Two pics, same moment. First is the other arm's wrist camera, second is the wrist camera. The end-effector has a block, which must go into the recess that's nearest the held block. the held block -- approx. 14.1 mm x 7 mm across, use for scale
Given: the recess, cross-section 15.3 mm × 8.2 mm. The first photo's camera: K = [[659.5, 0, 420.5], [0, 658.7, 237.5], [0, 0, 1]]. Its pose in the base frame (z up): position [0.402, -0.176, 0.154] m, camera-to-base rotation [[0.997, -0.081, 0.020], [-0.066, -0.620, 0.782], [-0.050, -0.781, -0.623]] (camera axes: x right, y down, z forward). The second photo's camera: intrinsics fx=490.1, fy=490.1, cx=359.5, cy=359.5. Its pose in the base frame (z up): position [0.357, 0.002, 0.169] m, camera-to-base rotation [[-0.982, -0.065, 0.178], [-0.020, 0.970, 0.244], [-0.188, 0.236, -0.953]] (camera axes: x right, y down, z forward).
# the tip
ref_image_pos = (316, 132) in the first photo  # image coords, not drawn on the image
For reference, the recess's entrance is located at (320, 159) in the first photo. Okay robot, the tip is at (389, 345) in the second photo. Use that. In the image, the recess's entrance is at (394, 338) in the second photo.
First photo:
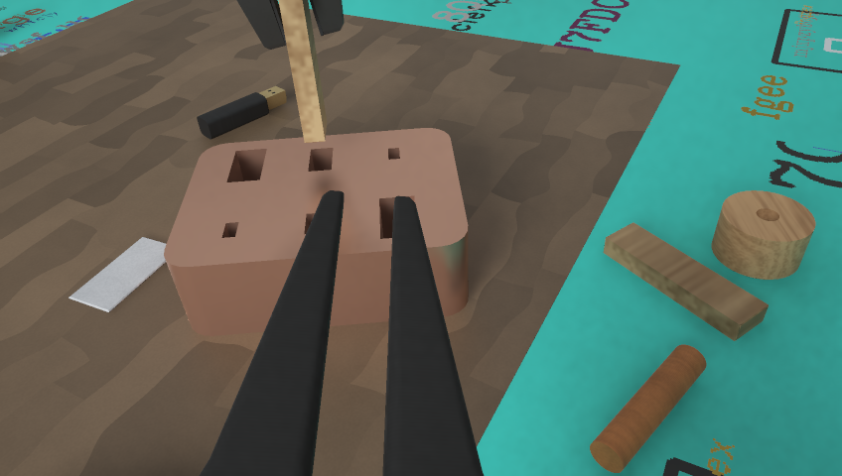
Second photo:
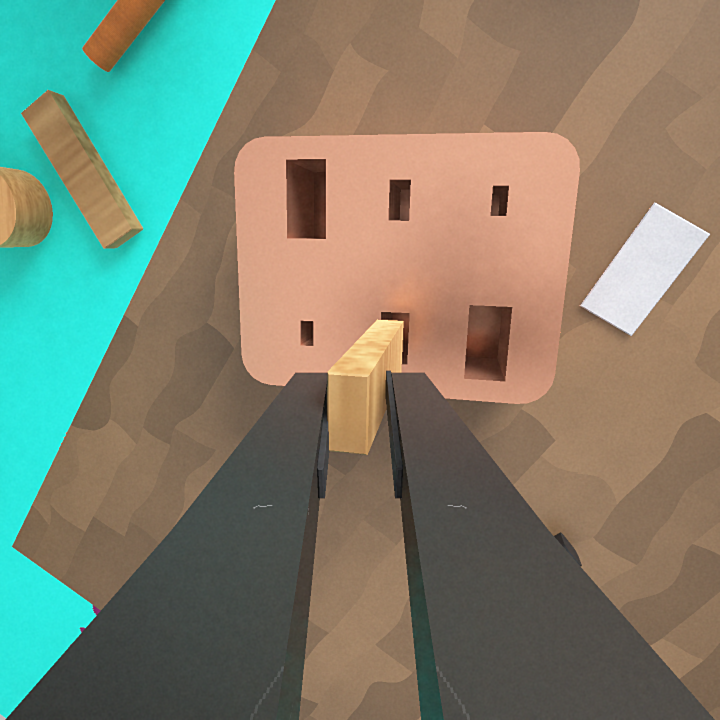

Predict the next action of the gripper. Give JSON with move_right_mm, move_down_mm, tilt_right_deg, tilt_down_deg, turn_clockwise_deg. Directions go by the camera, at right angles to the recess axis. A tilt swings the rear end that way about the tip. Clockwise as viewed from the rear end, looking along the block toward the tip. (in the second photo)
{"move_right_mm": -0.1, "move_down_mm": 0.1, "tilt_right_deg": 0, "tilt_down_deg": 0, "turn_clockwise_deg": 0}
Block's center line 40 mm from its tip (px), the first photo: (297, 20)
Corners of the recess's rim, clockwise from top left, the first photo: (310, 149), (333, 147), (331, 169), (308, 171)
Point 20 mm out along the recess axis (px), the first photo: (312, 109)
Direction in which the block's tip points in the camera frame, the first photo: [0.05, 0.78, 0.62]
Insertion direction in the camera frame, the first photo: [0.05, 0.78, 0.62]
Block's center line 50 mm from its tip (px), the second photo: (351, 407)
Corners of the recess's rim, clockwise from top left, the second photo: (381, 311), (409, 313), (407, 364), (379, 362)
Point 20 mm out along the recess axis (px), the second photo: (384, 353)
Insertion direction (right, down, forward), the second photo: [0.19, -0.24, 0.95]
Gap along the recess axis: 11.0 mm
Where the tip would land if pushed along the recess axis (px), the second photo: (394, 338)
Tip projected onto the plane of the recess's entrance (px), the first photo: (320, 159)
